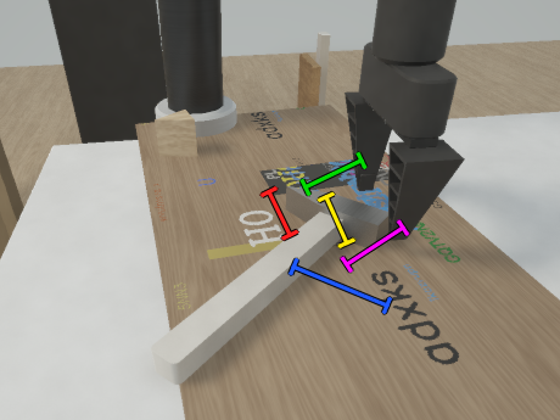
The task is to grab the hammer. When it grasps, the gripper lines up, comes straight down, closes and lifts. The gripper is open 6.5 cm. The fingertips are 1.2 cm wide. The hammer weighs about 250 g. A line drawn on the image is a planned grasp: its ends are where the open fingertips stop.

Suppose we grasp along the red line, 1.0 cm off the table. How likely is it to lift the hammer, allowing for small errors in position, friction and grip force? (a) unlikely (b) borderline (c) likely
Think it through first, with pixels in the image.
Open fingertips: (268, 191) and (289, 235)
Way in: a finger hits the hammer at (298, 228).
Answer: a
